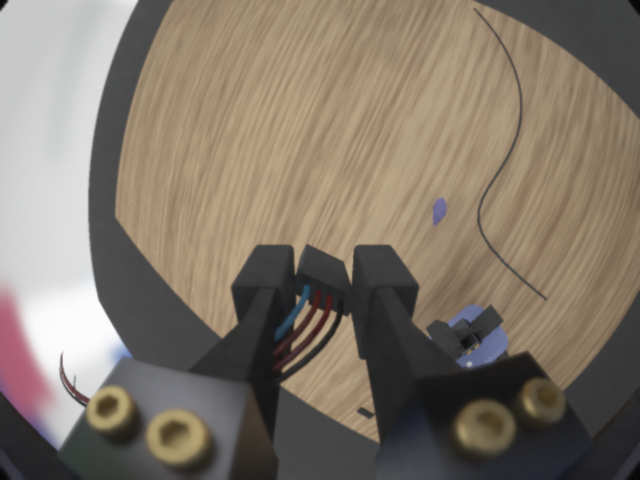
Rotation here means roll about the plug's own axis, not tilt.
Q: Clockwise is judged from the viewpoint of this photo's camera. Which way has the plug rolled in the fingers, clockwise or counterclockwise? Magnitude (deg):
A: clockwise, 26°
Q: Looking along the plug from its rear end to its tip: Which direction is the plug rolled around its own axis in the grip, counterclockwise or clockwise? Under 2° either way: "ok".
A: clockwise
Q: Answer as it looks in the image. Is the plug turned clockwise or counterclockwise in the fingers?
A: clockwise
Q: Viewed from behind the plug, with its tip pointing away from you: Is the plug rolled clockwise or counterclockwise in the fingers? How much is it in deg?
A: clockwise, 26°
